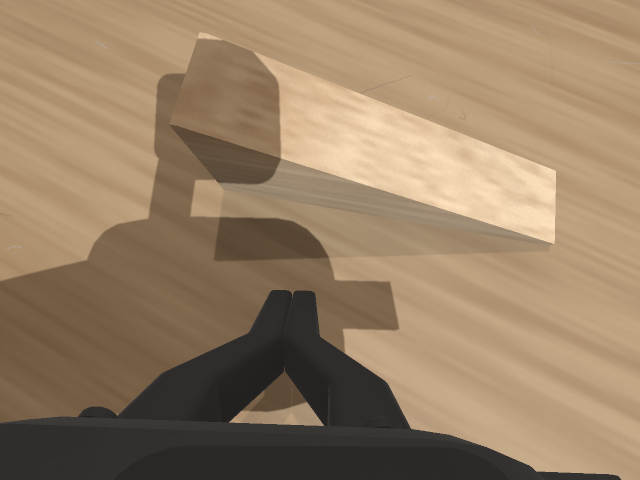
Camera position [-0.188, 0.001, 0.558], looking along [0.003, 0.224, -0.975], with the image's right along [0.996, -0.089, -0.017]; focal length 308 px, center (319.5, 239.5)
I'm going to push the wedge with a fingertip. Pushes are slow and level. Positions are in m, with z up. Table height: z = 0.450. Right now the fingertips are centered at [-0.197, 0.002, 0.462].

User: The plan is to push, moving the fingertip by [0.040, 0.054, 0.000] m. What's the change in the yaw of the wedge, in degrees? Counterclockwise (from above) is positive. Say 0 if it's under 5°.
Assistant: 31

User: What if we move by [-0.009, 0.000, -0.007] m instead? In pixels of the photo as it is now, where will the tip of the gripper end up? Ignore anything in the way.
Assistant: [266, 312]
